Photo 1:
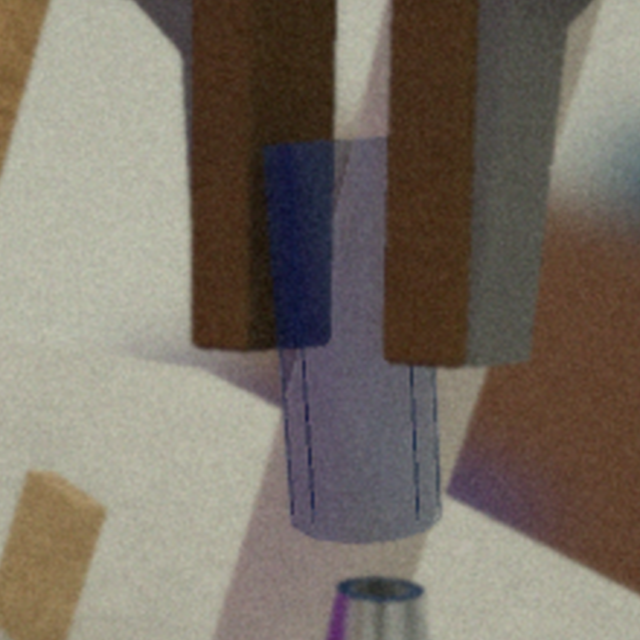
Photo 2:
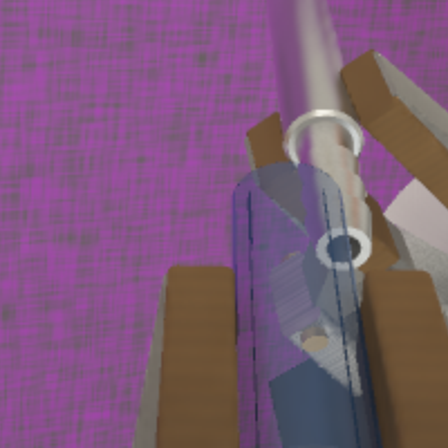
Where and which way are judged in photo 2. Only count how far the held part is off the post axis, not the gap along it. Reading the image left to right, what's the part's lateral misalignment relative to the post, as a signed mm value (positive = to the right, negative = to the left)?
-6 mm
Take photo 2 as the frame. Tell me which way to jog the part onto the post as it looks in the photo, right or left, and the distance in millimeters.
Right, 6 millimeters
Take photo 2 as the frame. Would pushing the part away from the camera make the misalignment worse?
No
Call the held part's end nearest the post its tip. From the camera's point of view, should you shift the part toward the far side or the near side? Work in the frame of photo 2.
The far side
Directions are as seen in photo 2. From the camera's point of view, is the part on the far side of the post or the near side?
The near side
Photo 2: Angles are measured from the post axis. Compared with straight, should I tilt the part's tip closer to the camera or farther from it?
Farther from the camera.
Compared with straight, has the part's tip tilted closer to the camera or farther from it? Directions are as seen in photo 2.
Closer to the camera.
